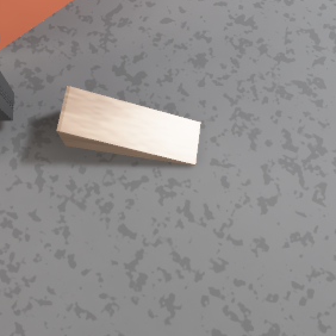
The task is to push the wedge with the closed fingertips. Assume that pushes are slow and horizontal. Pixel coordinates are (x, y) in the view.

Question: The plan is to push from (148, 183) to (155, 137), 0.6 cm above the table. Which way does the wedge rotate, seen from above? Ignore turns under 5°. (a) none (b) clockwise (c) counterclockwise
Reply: c

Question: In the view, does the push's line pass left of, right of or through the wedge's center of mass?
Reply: Right of it

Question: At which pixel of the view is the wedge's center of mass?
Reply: (115, 127)

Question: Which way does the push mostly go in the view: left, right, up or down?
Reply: up
